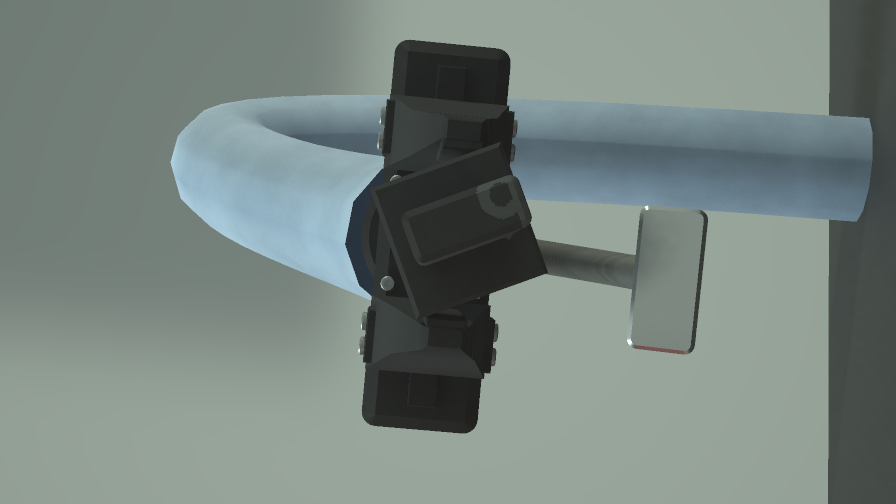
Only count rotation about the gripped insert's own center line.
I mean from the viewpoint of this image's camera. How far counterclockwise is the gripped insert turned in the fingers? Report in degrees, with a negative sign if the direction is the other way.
25
